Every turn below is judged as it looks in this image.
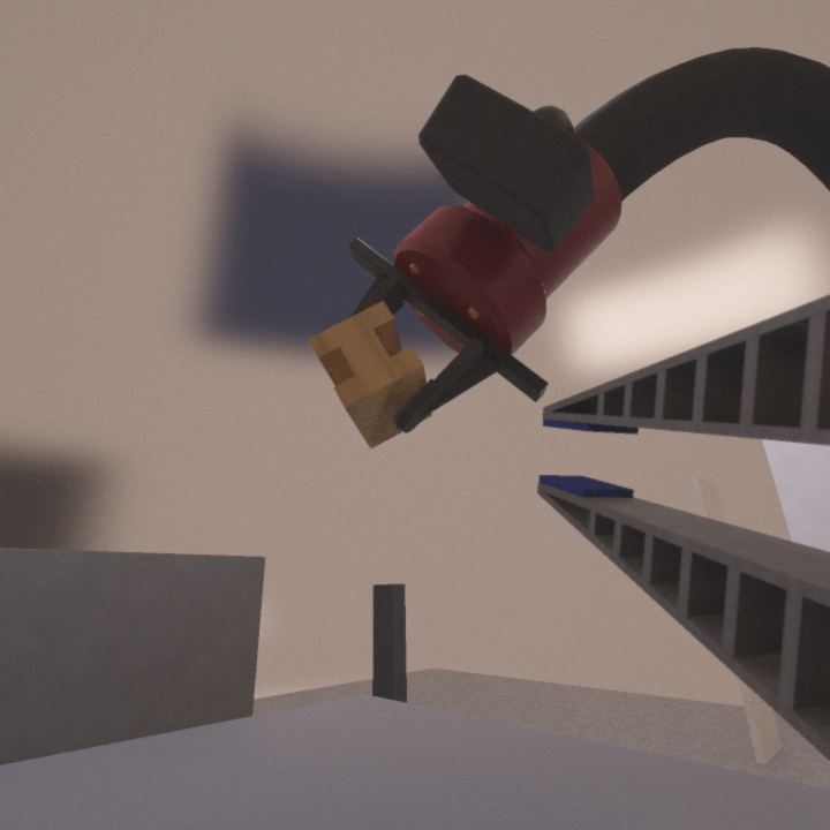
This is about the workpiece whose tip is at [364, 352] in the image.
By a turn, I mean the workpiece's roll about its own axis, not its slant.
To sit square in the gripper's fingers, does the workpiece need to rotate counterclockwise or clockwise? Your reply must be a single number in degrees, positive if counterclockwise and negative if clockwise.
18
